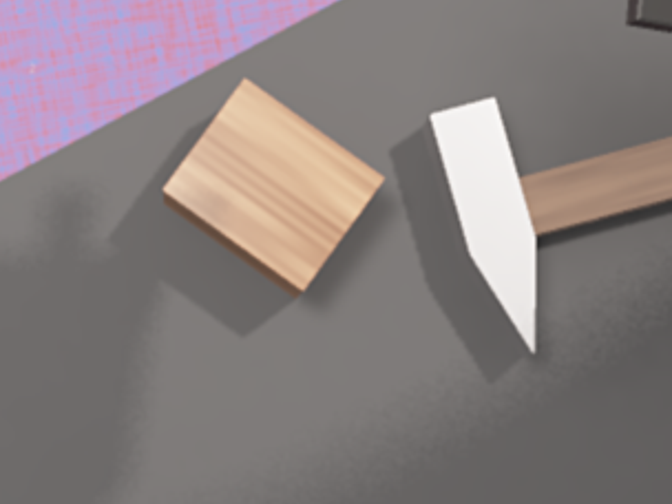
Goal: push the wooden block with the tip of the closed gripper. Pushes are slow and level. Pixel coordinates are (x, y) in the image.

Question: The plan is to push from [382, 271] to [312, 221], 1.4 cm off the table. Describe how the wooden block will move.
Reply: It slides along with almost no turn.
